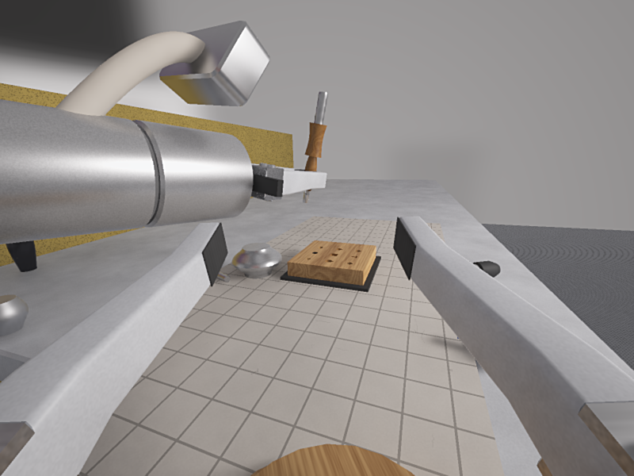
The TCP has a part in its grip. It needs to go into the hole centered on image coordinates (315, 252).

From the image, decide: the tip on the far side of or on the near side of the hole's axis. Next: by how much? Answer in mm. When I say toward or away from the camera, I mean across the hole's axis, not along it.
Can't tell exactly from this view: somewhere between 2.0 mm to the far side and 16.0 mm to the far side. A closer look or another angle would help.
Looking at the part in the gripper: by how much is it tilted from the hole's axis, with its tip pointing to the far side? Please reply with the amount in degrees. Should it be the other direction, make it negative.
5
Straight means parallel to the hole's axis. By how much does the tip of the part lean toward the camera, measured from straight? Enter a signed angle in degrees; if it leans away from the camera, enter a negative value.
-5°
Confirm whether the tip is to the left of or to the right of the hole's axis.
Left
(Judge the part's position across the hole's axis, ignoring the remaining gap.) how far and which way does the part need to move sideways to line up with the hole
8.7 mm right
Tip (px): [305, 202]
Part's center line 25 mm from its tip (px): [309, 177]
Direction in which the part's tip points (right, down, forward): [-0.18, 0.92, 0.35]
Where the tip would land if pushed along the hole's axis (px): [306, 251]
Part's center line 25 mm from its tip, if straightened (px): [304, 176]
